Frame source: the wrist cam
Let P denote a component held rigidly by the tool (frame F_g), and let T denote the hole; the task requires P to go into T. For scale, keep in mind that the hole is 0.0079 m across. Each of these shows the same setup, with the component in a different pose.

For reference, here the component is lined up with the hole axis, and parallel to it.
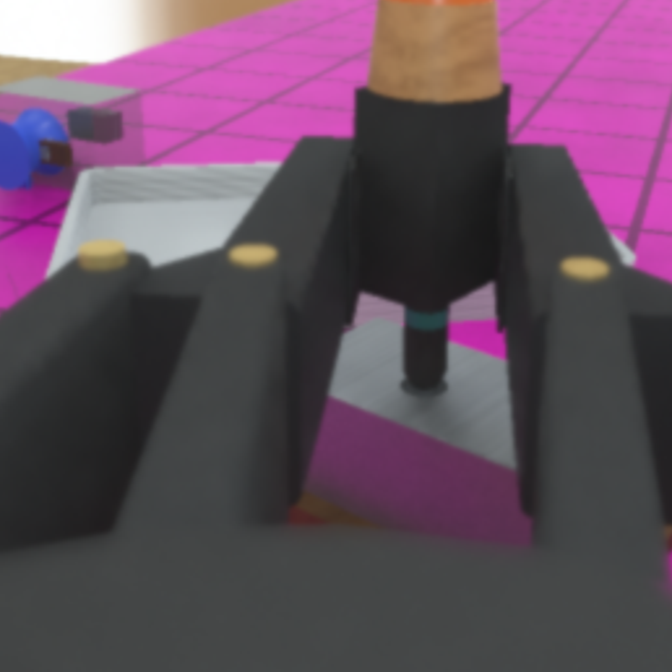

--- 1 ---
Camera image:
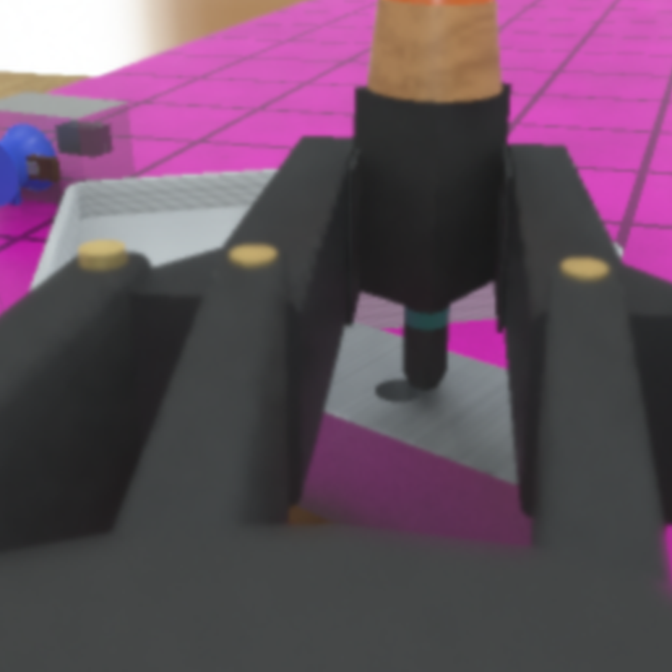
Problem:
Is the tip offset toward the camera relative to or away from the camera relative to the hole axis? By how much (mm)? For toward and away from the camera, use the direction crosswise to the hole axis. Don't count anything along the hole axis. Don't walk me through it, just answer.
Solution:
1.9 mm away

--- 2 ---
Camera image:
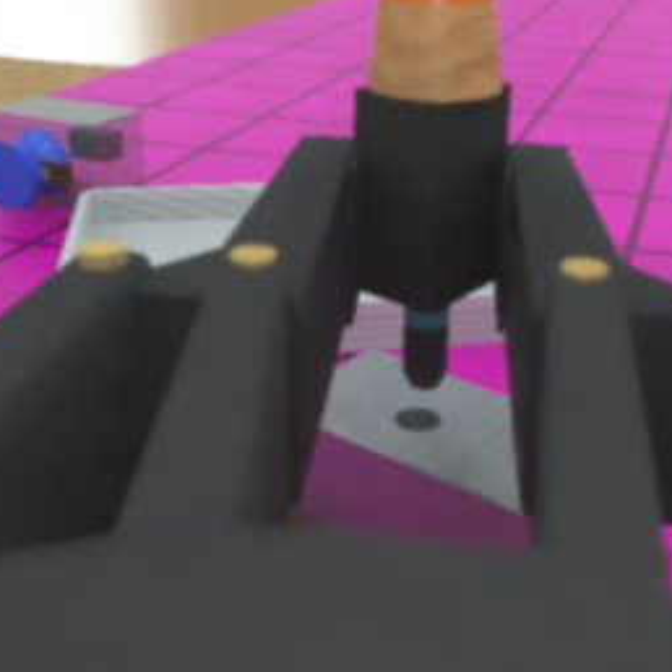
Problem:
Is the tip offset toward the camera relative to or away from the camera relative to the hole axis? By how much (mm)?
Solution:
1.2 mm toward
